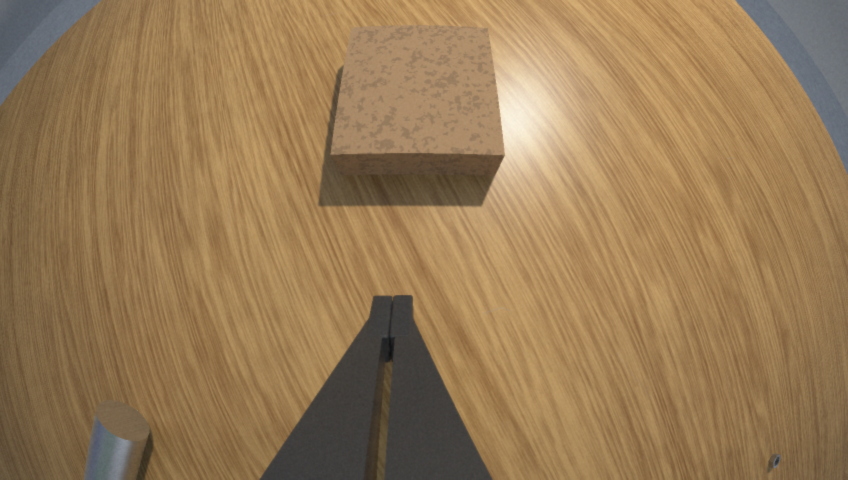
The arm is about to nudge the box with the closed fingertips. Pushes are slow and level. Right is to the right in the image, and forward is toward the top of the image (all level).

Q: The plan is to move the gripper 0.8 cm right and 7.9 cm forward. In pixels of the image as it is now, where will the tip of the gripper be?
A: (414, 129)

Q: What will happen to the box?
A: It slides along with almost no turn.

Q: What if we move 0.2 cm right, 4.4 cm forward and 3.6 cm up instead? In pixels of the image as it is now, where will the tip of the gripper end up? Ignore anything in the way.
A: (396, 161)
